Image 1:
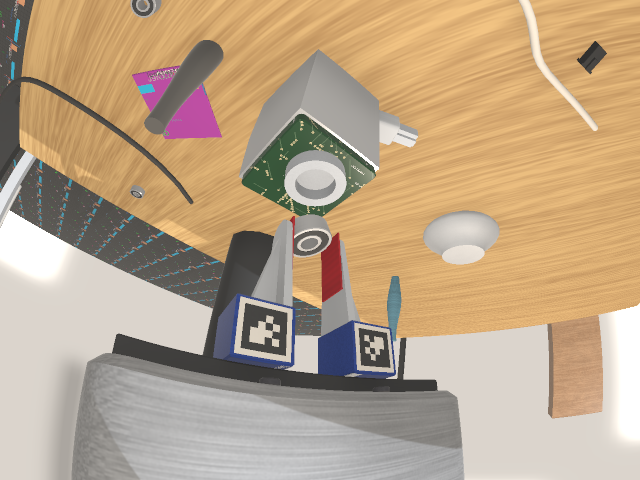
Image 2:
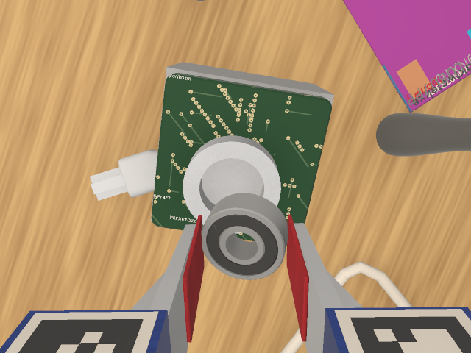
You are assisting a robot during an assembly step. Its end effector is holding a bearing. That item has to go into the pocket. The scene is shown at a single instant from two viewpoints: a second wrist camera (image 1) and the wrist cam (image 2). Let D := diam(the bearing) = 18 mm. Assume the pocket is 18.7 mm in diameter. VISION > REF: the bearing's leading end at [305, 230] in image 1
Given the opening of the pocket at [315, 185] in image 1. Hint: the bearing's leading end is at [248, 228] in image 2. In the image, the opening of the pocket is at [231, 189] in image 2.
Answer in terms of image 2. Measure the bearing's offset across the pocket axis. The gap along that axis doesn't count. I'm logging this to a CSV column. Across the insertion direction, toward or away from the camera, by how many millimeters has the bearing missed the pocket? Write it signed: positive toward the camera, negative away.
1.0

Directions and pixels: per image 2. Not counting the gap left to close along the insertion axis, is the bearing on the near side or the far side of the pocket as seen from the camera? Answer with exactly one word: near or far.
near

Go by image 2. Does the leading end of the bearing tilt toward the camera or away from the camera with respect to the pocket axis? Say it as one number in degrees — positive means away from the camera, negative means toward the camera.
-8

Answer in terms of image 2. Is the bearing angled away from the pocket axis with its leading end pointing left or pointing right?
right

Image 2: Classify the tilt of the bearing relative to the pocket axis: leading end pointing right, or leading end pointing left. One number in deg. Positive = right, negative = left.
12
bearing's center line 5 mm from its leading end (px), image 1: [308, 240]
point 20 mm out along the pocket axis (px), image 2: [229, 218]
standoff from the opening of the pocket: 2.78 cm
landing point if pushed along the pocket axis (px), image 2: [246, 186]
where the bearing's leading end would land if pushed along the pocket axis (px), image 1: [306, 182]

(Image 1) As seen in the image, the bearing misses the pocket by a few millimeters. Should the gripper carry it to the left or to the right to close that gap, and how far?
To the right, 4.1 mm
